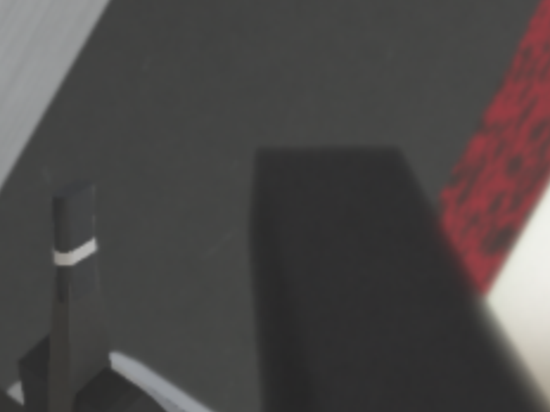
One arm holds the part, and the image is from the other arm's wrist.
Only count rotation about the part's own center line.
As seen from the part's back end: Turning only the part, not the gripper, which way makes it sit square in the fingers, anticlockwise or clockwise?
anticlockwise
